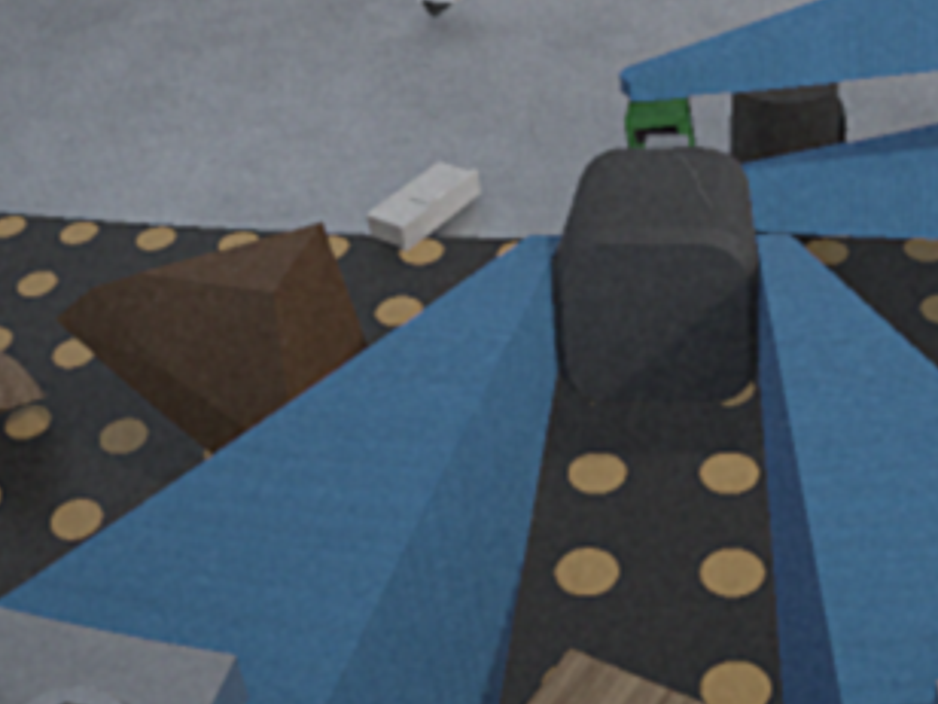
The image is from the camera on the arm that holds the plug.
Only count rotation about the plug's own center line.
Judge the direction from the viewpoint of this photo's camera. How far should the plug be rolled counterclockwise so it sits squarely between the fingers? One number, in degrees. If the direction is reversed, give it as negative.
0
